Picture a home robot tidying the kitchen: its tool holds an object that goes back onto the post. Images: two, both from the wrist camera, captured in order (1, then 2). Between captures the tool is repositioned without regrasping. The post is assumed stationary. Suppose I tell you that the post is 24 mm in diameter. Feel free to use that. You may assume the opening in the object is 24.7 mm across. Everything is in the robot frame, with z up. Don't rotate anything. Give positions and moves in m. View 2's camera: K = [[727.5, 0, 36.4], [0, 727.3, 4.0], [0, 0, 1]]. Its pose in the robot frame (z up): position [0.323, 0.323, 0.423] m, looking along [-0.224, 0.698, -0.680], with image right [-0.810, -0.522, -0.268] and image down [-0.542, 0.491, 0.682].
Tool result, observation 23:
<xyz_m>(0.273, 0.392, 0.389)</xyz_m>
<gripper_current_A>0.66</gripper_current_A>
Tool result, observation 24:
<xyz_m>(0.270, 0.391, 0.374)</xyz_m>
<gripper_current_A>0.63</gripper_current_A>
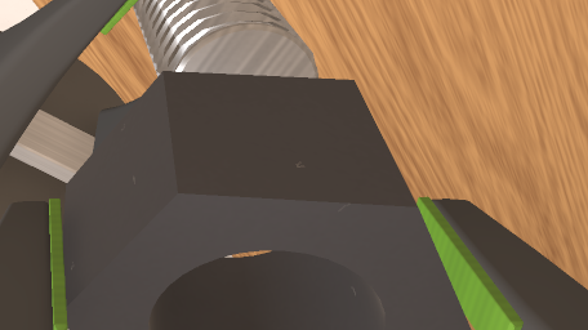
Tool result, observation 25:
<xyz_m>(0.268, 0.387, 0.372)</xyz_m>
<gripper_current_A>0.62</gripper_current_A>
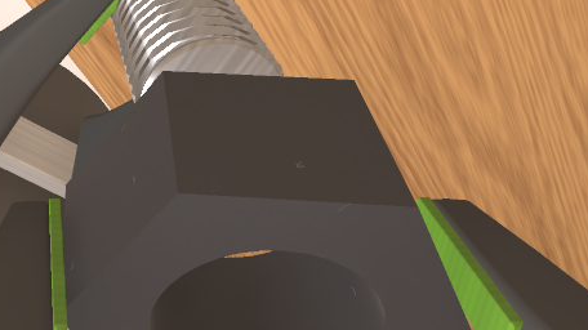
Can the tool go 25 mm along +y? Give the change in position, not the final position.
(0.000, 0.025, 0.000)
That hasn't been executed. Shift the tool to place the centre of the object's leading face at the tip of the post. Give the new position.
(0.268, 0.394, 0.354)
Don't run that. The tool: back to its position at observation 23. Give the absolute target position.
(0.273, 0.392, 0.389)
